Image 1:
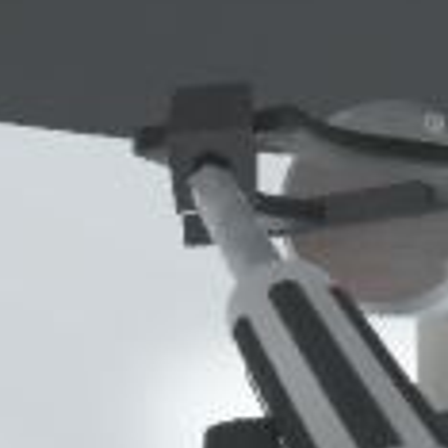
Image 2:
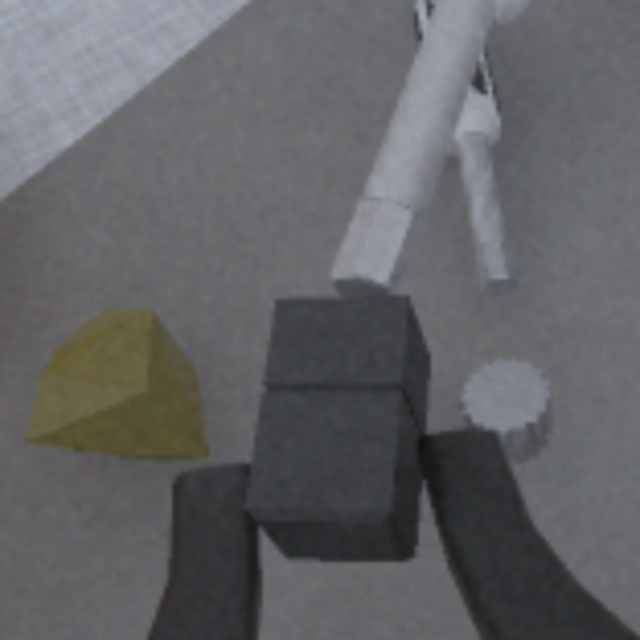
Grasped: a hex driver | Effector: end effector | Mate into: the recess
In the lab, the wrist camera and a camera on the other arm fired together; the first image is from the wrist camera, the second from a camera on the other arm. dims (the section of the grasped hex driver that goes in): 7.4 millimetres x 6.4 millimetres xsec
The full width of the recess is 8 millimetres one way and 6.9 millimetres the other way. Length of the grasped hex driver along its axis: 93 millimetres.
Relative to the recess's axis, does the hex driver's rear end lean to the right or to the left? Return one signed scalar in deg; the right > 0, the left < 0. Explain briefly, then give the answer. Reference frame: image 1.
Tip at [210, 183]
50 mm back along its center line: [293, 328]
If it were straight, that would be at [191, 344]
The difference has a component of 99.6 px to the right
At about 8.19 px/mm, that's 99.6 / 8.19 = 12.2 mm
Its rear end leans asin(12.2 / 50) = 14° that way, so its tip points to the left
Answer: 14
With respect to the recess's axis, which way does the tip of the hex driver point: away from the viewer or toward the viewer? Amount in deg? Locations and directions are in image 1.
Away, 4°
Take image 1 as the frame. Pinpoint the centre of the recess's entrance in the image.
[210, 171]
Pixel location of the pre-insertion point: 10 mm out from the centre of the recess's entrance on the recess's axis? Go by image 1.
[207, 196]
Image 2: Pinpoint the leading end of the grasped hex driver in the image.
[359, 292]
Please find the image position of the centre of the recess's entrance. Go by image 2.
[355, 329]
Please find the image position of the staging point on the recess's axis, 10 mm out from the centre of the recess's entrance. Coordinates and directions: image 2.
[363, 249]
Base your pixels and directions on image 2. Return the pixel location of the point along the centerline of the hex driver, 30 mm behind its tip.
[441, 76]
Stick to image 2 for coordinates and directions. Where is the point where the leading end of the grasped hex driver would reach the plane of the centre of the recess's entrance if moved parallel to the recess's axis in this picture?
[356, 328]
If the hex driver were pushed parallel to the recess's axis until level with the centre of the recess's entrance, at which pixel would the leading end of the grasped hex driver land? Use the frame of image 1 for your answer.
[211, 172]
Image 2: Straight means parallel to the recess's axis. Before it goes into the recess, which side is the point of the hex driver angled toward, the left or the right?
It's angled toward the left.
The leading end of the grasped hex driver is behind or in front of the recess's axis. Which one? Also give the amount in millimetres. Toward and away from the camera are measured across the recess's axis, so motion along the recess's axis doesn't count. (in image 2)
In front, 0.2 mm
